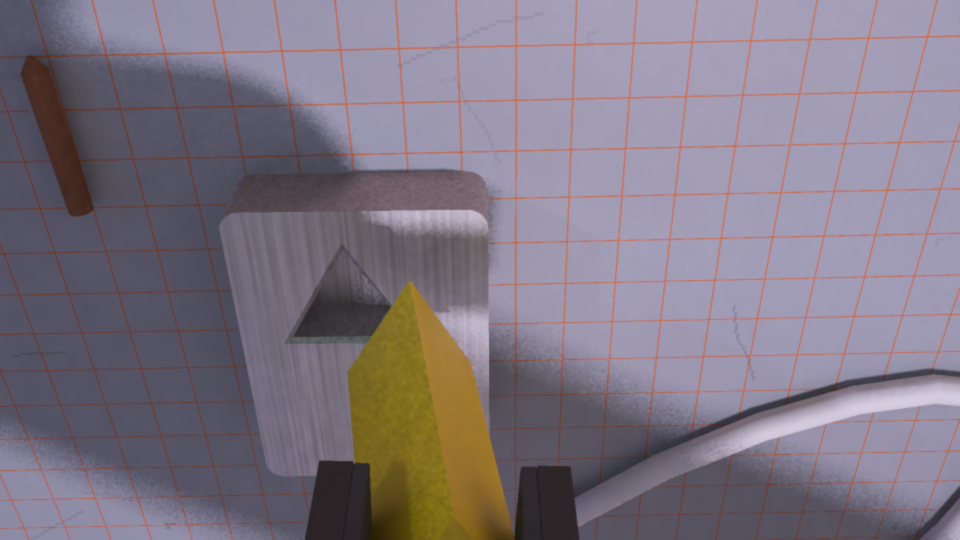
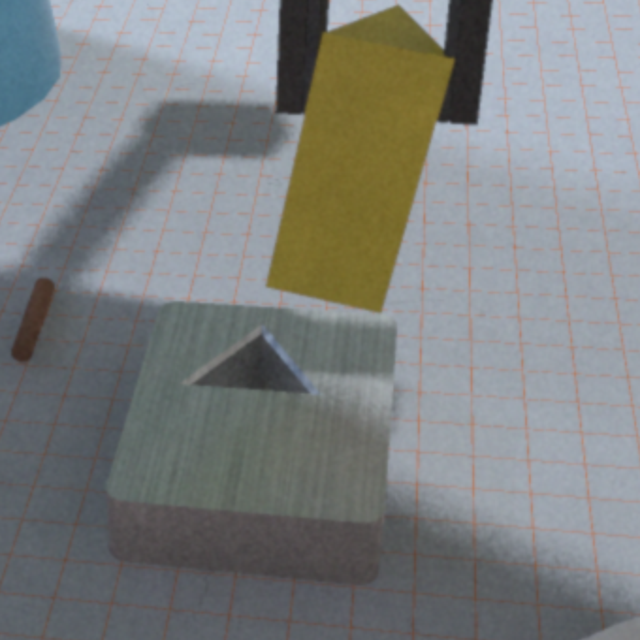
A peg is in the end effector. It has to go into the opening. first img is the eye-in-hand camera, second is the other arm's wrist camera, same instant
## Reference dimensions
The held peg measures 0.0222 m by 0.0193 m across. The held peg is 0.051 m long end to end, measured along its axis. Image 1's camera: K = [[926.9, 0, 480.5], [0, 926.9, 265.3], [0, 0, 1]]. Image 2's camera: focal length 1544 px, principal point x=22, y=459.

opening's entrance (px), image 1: x=349, y=311
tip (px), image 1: x=409, y=339
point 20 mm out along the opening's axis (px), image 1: x=336, y=380
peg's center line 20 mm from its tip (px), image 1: x=423, y=418
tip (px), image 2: x=327, y=283
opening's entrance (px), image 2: x=253, y=366
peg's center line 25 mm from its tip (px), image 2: x=356, y=167
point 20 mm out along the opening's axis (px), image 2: x=256, y=278
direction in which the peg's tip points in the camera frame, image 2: [-0.09, 0.77, 0.63]
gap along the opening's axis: 16.3 mm
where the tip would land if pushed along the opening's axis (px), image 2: x=322, y=354
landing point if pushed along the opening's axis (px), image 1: x=414, y=285
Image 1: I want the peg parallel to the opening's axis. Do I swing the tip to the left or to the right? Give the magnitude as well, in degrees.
right, 9 degrees
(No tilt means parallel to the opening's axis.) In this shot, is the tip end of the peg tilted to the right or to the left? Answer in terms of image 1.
It's tilted to the left.
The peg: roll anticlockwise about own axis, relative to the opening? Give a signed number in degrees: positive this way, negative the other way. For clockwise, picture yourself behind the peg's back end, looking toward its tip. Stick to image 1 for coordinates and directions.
-3
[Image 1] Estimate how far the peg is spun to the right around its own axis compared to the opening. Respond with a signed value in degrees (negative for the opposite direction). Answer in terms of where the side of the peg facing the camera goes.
+3
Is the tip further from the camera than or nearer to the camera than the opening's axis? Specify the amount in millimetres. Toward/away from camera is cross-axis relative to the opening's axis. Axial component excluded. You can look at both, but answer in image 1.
nearer, 8.2 mm
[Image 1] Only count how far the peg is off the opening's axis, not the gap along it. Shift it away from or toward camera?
Away
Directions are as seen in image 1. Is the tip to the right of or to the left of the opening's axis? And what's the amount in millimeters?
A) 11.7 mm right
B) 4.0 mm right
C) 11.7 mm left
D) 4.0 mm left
A
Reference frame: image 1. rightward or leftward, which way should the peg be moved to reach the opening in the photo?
leftward
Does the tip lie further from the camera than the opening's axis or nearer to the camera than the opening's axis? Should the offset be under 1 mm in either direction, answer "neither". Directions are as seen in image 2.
further
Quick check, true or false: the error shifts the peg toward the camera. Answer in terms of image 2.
False
